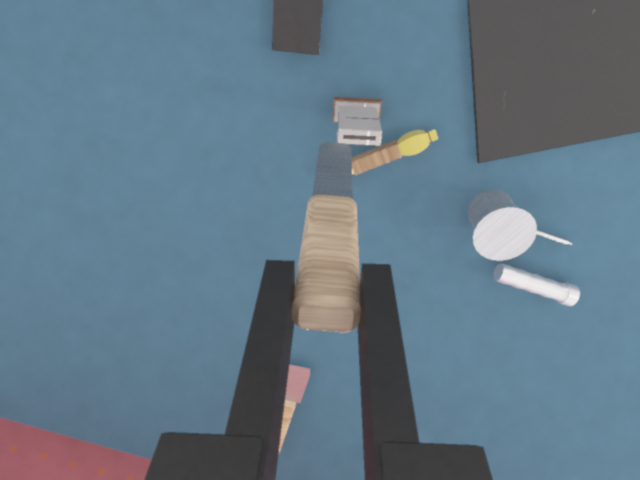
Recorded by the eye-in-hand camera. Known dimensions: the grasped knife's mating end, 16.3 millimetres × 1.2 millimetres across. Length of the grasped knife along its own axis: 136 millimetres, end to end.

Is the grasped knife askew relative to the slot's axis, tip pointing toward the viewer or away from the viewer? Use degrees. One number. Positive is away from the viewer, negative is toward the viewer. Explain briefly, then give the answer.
If it were straight, the grasped knife would be seen about 20° from end-on
It's seen about 20° from end-on
Its back end leans 20 - 20 = 0°
Answer: 0

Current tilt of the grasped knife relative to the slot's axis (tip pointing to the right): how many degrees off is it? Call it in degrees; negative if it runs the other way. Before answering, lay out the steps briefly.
Tip at [335, 143]
50 mm back along its center line: [333, 183]
If it were straight, that would be at [334, 184]
The difference has a component of 1.4 px to the left
At about 2.34 px/mm, that's 1.4 / 2.34 = 0.6 mm
Its back end leans asin(0.6 / 50) = 1° that way, so its tip points to the right
Answer: 1

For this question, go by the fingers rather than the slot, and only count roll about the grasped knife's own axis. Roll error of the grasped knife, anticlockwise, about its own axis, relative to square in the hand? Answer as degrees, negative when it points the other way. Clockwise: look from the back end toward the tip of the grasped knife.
-3

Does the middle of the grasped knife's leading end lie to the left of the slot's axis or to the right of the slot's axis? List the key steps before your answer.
Tip at [335, 143], slot at [359, 137]
Gap along the axis ≈ 6.8 mm
Pushed straight in, it lands at [335, 138]
Its miss has a component of 24.0 px to the left
Scale that way ≈ 1.89 px/mm
Offset = 24.0 / 1.89 = 12.7 mm
Answer: Left

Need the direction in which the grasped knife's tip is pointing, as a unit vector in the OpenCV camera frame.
[0.04, -0.53, 0.85]

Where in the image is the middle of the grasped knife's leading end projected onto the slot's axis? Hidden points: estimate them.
[360, 142]

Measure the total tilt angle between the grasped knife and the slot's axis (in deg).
1
